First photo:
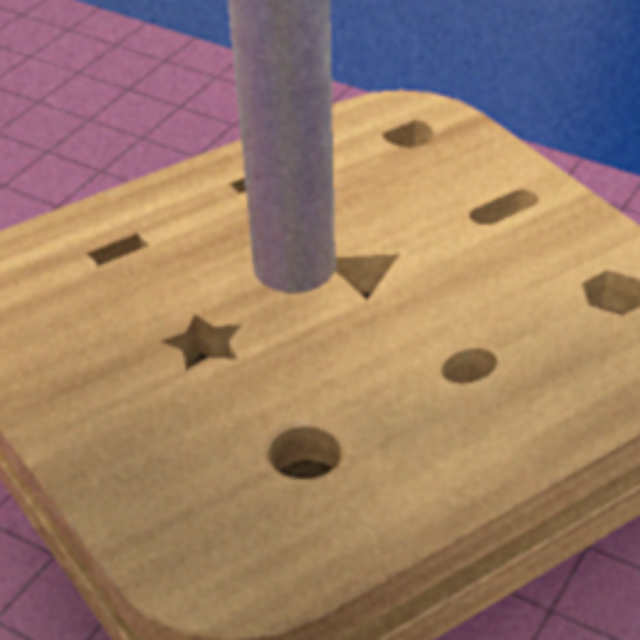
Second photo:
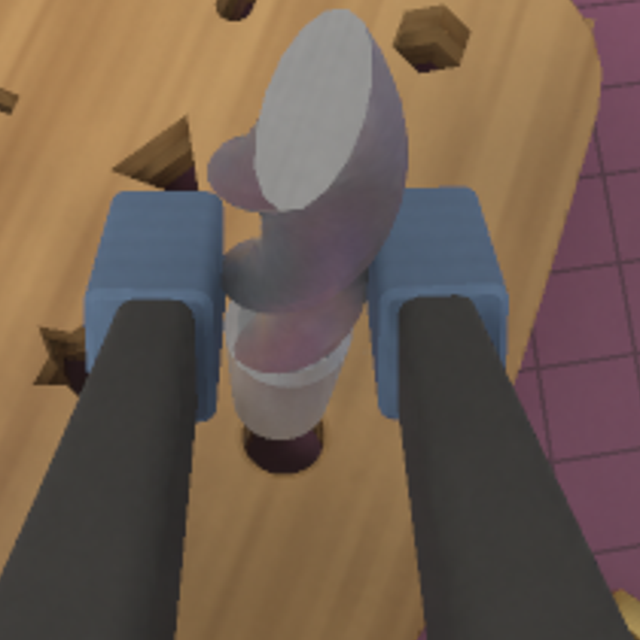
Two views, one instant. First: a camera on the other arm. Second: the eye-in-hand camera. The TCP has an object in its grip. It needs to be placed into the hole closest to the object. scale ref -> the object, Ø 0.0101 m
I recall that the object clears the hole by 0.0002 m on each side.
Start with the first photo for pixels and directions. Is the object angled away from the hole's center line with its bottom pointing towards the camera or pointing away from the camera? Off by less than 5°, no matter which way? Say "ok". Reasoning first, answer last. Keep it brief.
Bottom at (294, 271)
30 mm back along its center line: (281, 45)
If it were straight, that would be at (282, 37)
The difference has a component of 7.1 px towards the camera
At about 5.0 px/mm, that's 7.1 / 5.0 = 1.4 mm
Its back end leans asin(1.4 / 30) = 3° that way, so its bottom points away from the camera
So: ok
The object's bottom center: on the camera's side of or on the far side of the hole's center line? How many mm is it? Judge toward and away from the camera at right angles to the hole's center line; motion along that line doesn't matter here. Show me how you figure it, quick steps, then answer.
Bottom at (294, 271), hole at (304, 449)
Gap along the axis ≈ 31.5 mm
Pushed straight in, it lands at (304, 449)
Its miss has a component of 0.2 px away from the camera
Scale that way ≈ 5.12 px/mm
Offset = 0.2 / 5.12 = 0.0 mm
So: 0.0 mm
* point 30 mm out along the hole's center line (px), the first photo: (295, 281)
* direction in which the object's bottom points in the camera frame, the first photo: [-0.01, 0.60, 0.80]
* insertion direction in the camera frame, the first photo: [-0.01, 0.64, 0.77]
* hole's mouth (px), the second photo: (283, 435)
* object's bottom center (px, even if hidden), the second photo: (280, 395)
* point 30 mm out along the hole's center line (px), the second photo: (280, 398)
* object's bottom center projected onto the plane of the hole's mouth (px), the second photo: (283, 435)
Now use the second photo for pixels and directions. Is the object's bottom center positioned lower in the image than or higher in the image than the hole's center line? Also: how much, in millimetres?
0.0 mm
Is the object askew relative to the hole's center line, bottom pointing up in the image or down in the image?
up
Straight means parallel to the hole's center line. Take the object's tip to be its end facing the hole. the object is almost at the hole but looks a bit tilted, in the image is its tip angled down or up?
its tip is angled up.
